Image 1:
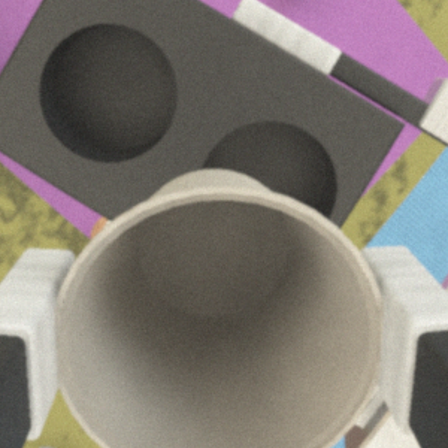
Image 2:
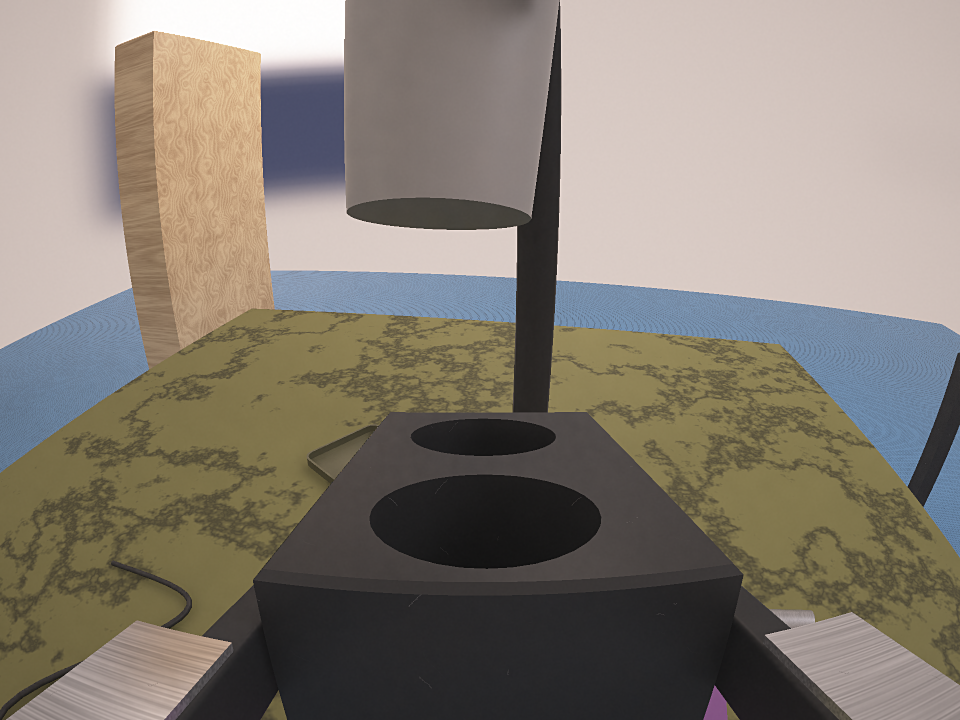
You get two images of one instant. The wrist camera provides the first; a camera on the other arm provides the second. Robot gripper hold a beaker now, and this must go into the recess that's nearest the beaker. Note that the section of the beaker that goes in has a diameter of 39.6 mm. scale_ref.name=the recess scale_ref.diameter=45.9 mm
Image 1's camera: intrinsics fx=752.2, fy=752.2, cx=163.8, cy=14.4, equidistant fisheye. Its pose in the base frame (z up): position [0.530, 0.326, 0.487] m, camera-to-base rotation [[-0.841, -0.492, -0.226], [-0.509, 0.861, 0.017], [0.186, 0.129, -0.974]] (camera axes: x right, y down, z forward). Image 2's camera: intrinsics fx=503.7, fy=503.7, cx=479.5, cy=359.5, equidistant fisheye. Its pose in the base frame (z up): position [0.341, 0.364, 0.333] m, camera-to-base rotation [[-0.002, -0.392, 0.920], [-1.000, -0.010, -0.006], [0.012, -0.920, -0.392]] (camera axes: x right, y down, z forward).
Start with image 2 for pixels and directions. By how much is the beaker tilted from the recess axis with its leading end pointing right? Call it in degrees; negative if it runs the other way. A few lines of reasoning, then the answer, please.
Leading end at [438, 216]
50 mm back along its center line: [450, 17]
If it were straight, that would be at [442, 18]
The difference has a component of 8.4 px right
At about 4.24 px/mm, that's 8.4 / 4.24 = 2.0 mm
Its tail end leans asin(2.0 / 50) = 2° that way, so its leading end points left
=> -2
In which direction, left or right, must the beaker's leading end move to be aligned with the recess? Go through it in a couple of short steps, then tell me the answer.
Leading end at [438, 216], recess at [485, 511]
Gap along the axis ≈ 59.9 mm
Pushed straight in, it lands at [440, 486]
Its miss has a component of 44.2 px left
Scale that way ≈ 4.7 px/mm
Offset = 44.2 / 4.7 = 9.4 mm
=> Right
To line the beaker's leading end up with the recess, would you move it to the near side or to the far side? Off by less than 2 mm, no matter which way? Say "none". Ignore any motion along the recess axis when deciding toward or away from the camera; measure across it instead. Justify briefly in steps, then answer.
Image 2: leading end at [438, 216], recess at [485, 511]
Image 1: leading end at [213, 246], recess at [268, 189]
Let g be the gap along the axis, d the offset away from image 2's camera, and s the offset to the right in image 2
s ≈ -9.4 mm
In image 2 it looks 60.6 mm out along the axis: 0.92 g + 0.4 d + 0.02 s = 60.6
In image 1 it looks 9.9 mm out along the axis: 0.23 g - 0.69 d - 0.68 s = 9.9
Solving: g = 59.6 mm, d = 14.8 mm
=> Near side
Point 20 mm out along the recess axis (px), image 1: [272, 204]
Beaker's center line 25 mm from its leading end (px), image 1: [215, 275]
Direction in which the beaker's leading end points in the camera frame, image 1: [0.05, 0.04, 1.00]
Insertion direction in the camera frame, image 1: [0.07, 0.01, 1.00]
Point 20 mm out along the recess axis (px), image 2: [485, 414]
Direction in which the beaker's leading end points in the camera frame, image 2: [-0.04, 0.99, 0.11]
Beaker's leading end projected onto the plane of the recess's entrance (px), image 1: [214, 193]
